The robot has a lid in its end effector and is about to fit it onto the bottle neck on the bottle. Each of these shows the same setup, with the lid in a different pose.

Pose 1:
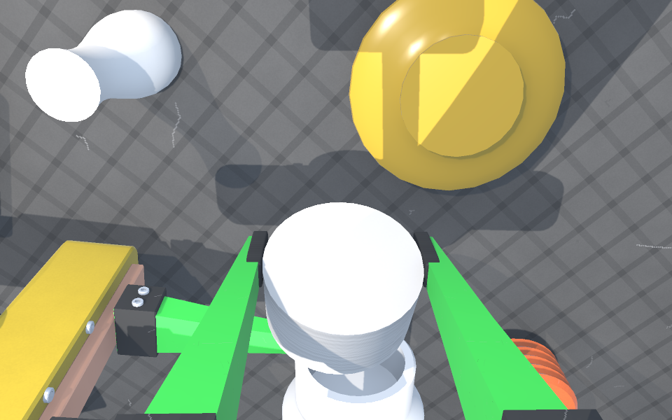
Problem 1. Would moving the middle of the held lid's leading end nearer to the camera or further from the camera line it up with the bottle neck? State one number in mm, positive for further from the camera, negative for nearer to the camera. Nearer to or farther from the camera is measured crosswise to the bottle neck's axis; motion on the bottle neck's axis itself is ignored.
0
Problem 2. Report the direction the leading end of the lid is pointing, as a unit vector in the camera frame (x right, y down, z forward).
[-0.06, 0.67, 0.74]

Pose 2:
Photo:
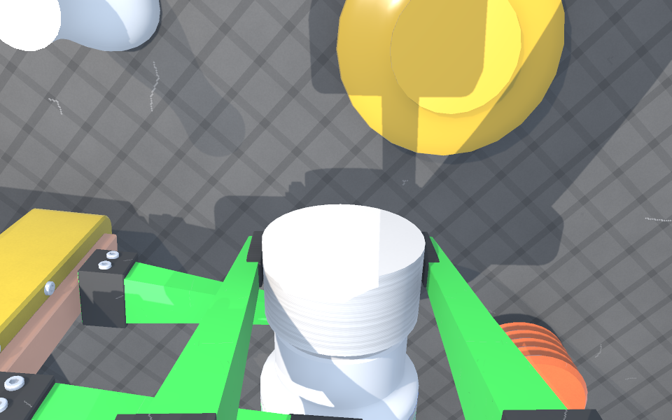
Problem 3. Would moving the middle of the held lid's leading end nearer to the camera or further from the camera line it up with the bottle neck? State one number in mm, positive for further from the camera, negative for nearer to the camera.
0
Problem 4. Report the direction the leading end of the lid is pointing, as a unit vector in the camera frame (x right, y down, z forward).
[-0.02, 0.91, 0.40]

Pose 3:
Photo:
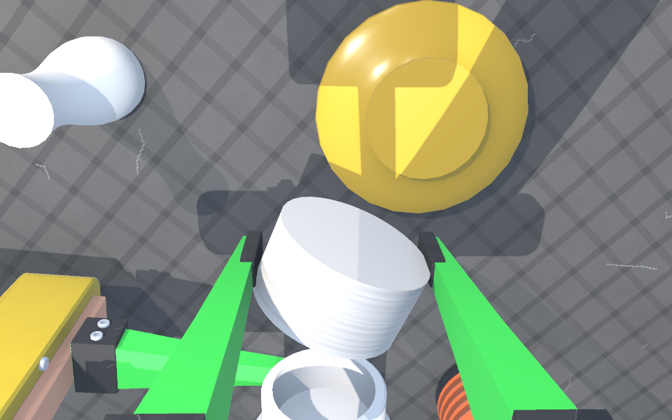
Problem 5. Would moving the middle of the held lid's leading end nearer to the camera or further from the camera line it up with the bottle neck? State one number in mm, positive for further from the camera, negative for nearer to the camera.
0
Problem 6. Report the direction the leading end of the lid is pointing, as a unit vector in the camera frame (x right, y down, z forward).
[-0.39, 0.84, 0.37]

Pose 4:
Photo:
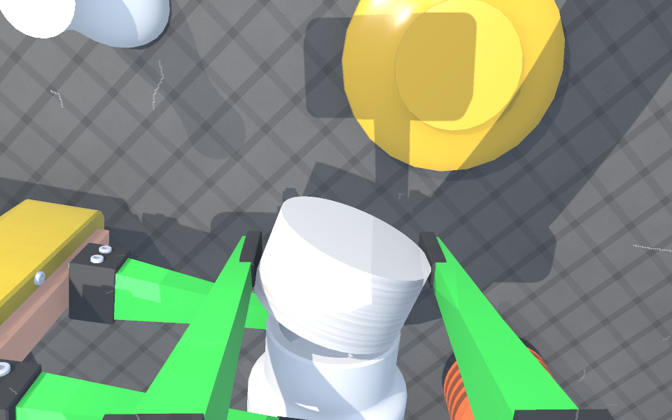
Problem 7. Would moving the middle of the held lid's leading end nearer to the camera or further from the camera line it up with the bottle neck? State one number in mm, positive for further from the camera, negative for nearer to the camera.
1
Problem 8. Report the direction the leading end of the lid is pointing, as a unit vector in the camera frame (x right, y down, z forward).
[-0.38, 0.87, 0.31]

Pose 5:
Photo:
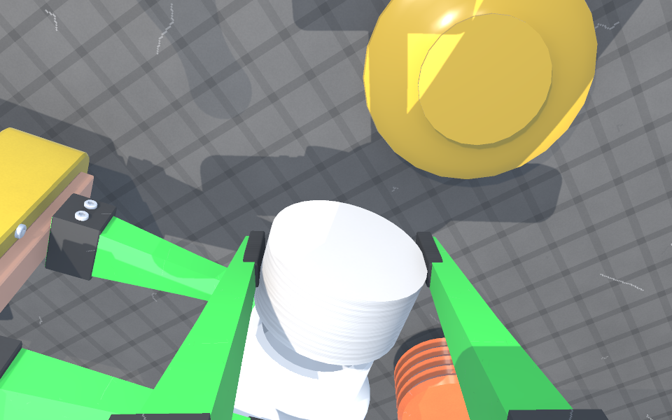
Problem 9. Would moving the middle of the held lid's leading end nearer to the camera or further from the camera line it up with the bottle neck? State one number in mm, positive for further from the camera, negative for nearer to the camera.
-2
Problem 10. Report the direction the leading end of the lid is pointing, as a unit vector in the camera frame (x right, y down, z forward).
[-0.28, 0.82, 0.49]

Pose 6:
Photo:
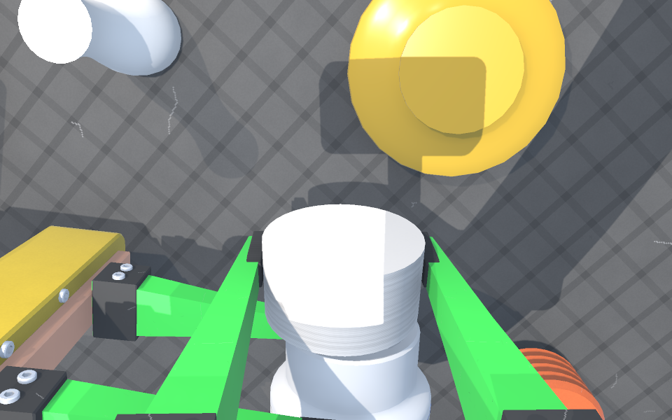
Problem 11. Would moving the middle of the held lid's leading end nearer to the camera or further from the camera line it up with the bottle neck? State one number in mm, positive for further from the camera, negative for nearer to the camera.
0
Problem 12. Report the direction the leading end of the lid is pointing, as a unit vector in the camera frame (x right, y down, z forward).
[-0.02, 0.91, 0.40]

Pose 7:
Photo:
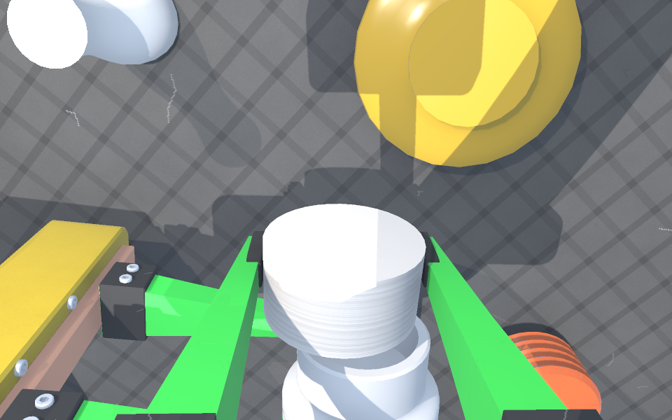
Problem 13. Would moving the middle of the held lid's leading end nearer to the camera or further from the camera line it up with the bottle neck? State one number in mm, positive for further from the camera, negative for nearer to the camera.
-1
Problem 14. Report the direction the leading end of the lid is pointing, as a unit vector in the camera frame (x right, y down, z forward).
[-0.05, 0.90, 0.43]

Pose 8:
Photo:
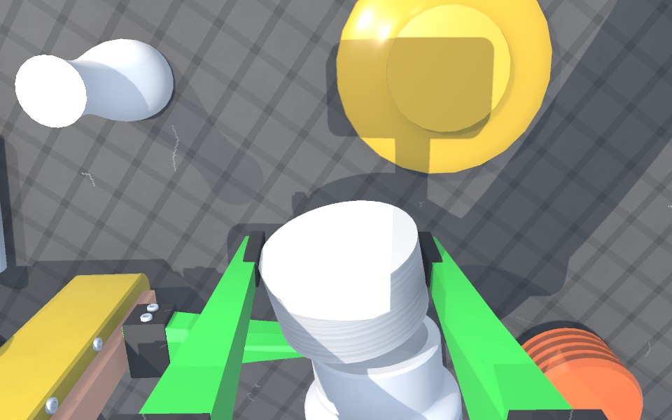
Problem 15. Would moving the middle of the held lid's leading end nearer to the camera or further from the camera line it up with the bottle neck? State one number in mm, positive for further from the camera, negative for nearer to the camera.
0
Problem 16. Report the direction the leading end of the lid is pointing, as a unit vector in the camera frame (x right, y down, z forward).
[0.21, 0.84, 0.49]
